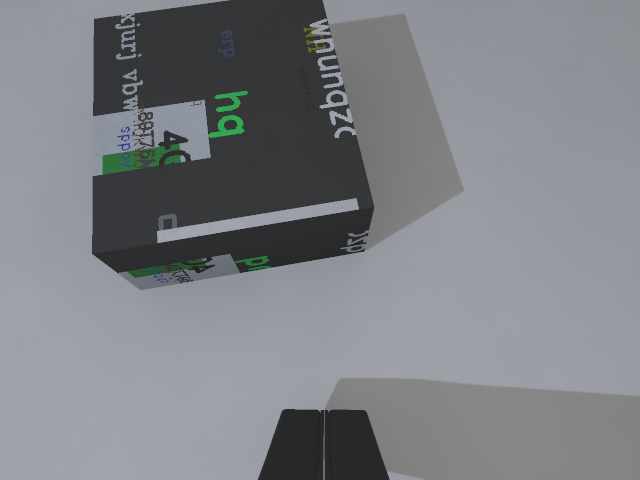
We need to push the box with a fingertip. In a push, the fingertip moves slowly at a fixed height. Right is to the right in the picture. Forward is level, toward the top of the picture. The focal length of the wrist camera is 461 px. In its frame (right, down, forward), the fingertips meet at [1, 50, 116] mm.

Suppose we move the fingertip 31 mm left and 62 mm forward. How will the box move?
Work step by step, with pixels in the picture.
The push goes from [324, 439] to [221, 217].
In the picture, it goes mostly up.
The center of mass is at [231, 137]. Projected to the push's height, it's at [234, 148].
The push's line passes left of the center of mass.
Pushing up, left of the center of mass, turns it clockwise.
Answer: It slides, and turns clockwise by about 10° (seen from above).
